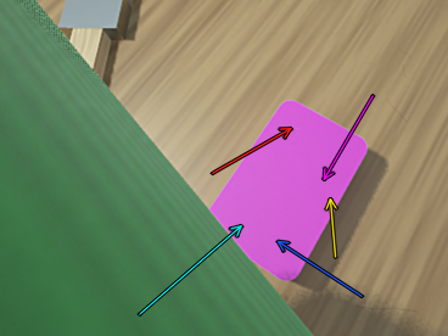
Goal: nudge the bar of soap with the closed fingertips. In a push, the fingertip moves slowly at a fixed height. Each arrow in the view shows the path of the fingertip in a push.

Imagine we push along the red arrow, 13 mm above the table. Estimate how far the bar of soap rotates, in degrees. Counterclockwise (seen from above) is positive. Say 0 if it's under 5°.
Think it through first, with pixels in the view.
The push goes from (212, 173) to (290, 128).
In the view, it goes mostly right.
The center of mass is at (288, 186).
The push's line passes above the center of mass.
Pushing right, above the center of mass, turns it clockwise.
Answer: -16
